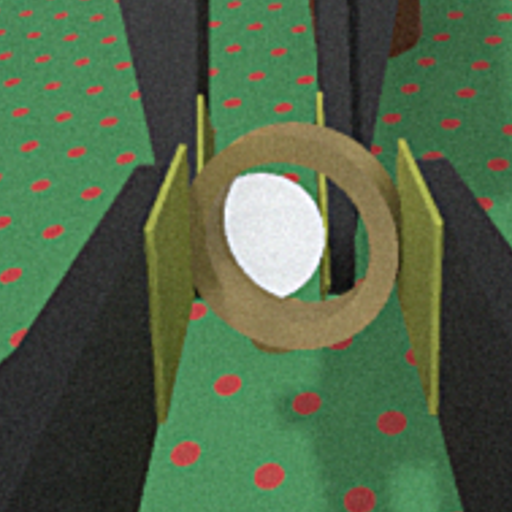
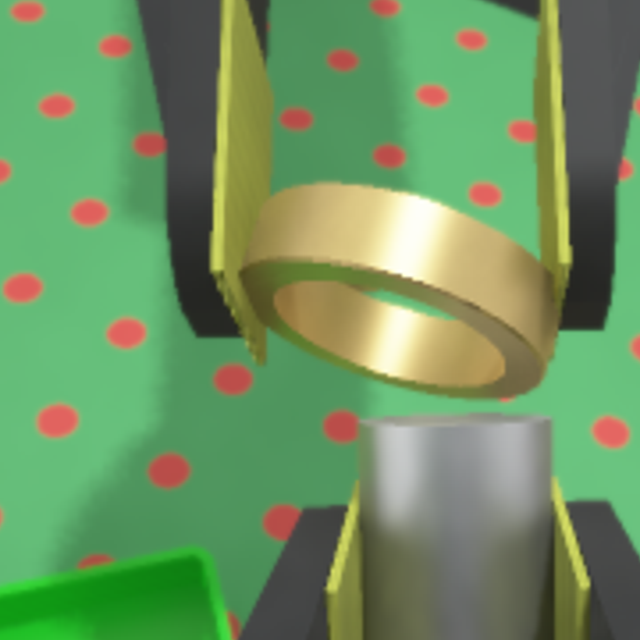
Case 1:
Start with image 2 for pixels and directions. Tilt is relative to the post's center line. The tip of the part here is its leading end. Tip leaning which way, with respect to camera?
Toward the camera.
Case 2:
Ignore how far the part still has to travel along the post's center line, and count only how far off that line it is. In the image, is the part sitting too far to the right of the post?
No
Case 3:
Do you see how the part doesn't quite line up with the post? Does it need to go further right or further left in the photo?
It needs to go further right.
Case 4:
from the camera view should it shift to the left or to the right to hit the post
to the right
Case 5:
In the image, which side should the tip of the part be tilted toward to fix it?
Right
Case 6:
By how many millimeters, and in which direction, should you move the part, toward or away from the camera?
0.9 mm away from the camera
